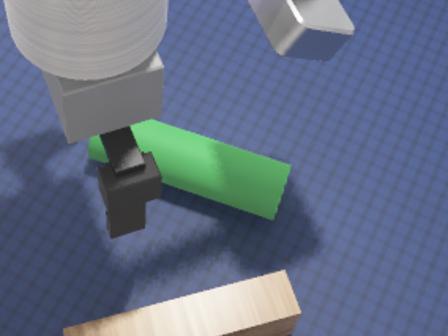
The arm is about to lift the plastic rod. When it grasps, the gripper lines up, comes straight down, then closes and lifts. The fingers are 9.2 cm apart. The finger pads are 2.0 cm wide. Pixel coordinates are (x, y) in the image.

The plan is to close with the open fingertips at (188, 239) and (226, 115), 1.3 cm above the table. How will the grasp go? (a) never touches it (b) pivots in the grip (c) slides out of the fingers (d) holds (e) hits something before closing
d
